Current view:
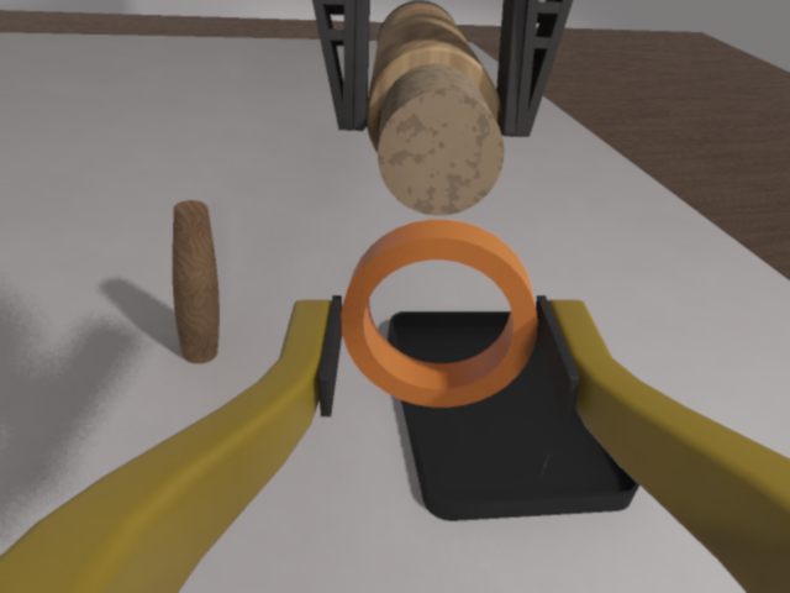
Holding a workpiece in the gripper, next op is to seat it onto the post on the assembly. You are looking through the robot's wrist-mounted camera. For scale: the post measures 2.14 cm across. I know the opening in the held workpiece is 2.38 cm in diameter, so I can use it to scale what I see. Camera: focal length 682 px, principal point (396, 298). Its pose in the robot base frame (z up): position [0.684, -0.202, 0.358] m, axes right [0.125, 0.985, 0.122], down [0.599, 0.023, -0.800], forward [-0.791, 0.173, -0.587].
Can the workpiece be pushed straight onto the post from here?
Not yet. Swing the workpiece's back end 5 degrees to the right, pivoting on its leading end. Shift the workpiece 3.8 mm to the right and 21.6 mm nearer to the camera. Then guide it straight on.

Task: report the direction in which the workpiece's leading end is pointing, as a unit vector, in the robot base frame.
[-0.96, 0.23, -0.12]

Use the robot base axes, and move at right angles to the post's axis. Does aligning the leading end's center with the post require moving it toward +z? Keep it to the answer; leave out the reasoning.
Yes

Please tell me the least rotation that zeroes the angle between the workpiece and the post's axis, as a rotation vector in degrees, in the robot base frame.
[-1, -1, 5]

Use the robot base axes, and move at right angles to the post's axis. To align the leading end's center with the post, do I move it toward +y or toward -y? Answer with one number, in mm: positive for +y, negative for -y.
-2.0

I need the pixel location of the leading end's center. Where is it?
(439, 304)

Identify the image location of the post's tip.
(440, 156)

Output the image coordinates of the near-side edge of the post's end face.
(431, 92)

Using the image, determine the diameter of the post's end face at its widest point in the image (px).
127 px

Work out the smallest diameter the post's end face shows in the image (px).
122 px

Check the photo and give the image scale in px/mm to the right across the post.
5.9

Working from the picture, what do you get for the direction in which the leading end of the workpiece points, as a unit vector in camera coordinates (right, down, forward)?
[0.09, -0.47, 0.88]

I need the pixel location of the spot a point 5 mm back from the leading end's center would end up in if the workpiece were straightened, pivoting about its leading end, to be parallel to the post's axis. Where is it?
(441, 319)

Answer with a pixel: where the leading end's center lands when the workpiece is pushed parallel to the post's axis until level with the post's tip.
(435, 273)

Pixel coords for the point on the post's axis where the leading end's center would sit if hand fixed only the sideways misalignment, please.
(445, 179)

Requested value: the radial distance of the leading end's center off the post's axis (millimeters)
22.0 mm
